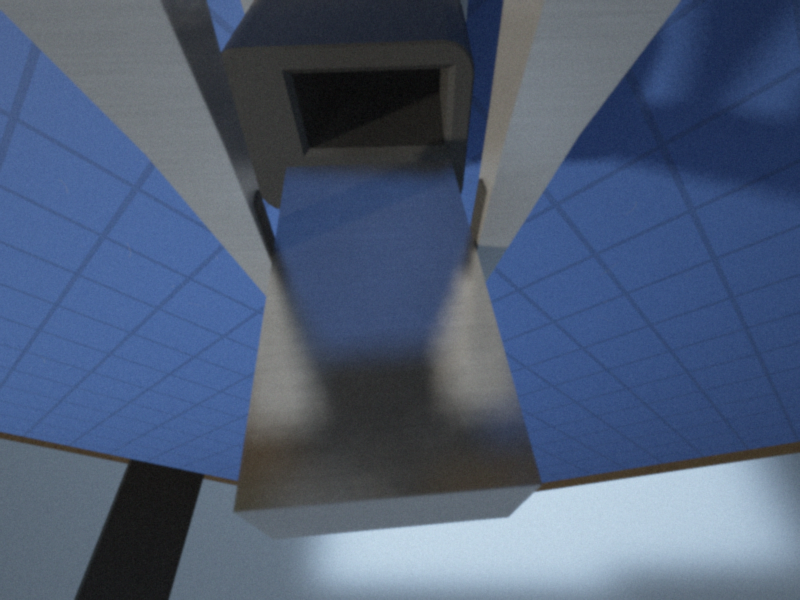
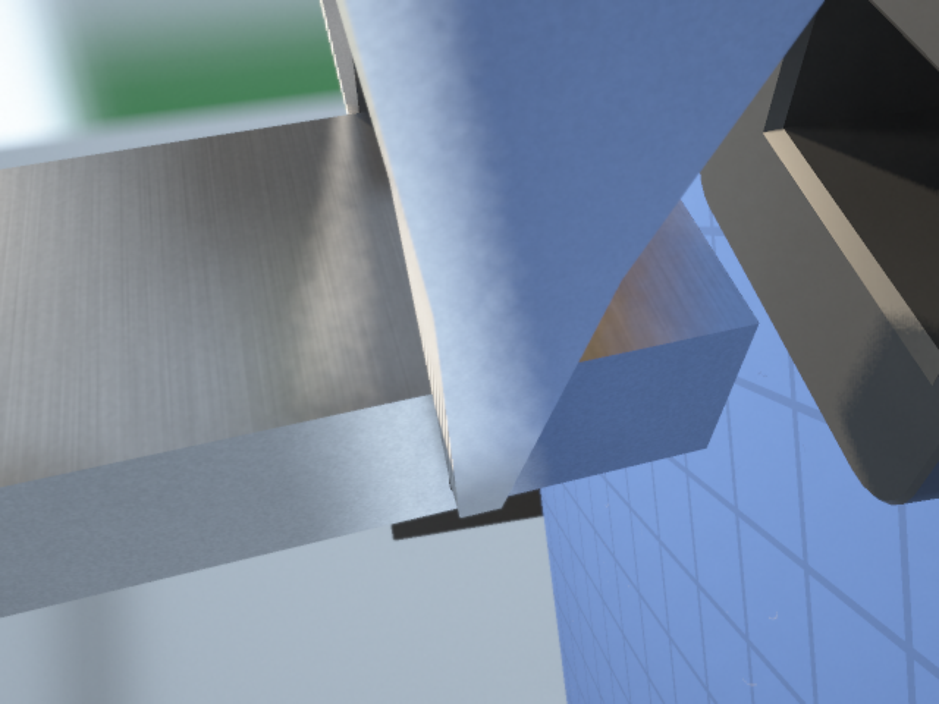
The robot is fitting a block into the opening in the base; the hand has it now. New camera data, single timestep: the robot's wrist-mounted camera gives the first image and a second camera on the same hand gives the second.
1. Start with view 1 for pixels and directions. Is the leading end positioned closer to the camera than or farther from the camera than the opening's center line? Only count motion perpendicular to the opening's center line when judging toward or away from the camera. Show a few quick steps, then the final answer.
View 1: leading end at (371, 198), opening at (372, 115)
View 2: leading end at (652, 254), opening at (870, 152)
Let g be the gap along the axis, d the offset away from view 1's camera, and s the offset to the right in view 1
s ≈ 2.2 mm
In view 1 it looks 23.6 mm out along the axis: 0.49 g + 0.87 d - 0.01 s = 23.6
In view 2 it looks 26.9 mm out along the axis: 0.86 g + 0.4 d - 0.33 s = 26.9
Solving: g = 26.4 mm, d = 12.3 mm
Answer: farther
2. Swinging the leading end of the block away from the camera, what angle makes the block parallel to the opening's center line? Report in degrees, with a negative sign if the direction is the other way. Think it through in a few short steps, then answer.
If it were straight, the block would be seen about 40° from end-on
It's seen about 37° from end-on
Its tail end leans 40 - 37 = 3° closer to the camera, so its leading end points farther from the camera
Answer: -3
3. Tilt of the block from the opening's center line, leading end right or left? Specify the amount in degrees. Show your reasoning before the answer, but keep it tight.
Leading end at (371, 198)
50 mm back along its center line: (380, 331)
If it were straight, that would be at (359, 335)
The difference has a component of 19.8 px right
At about 4.23 px/mm, that's 19.8 / 4.23 = 4.7 mm
Its tail end leans asin(4.7 / 50) = 5° that way, so its leading end points left
Answer: left, 5°
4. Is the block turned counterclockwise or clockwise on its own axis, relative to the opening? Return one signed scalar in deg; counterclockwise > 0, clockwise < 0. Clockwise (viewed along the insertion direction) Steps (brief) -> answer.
Across its leading end, its midline runs from (295, 202) to (446, 194)
Matched to the opening, that would run from (295, 205) to (446, 192)
So it's rolled about 2° clockwise
Answer: -2
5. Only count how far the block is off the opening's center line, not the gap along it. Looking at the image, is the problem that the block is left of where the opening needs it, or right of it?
It's right of it.
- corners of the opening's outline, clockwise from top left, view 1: (289, 76), (449, 71), (444, 148), (308, 151)
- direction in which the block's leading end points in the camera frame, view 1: [-0.08, -0.78, 0.62]
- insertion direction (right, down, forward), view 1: [0.02, -0.80, 0.60]
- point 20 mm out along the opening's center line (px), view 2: (717, 173)
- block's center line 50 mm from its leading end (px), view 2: (279, 327)
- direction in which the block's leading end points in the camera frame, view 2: [0.97, -0.20, 0.16]
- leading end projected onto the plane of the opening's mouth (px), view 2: (840, 227)
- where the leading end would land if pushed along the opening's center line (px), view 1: (375, 149)
